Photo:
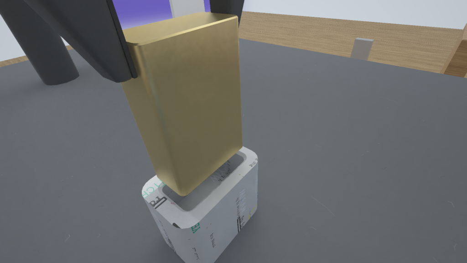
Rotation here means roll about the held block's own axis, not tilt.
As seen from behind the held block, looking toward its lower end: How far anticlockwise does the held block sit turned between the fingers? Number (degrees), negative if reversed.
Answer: -3
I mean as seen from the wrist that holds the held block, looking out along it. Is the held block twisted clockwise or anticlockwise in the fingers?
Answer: Clockwise
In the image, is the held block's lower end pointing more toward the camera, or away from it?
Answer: Away
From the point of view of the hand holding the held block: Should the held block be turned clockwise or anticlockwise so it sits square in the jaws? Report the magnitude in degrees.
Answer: Anticlockwise, 3°
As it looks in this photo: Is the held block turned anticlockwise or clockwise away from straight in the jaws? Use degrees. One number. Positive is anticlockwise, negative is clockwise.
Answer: -3
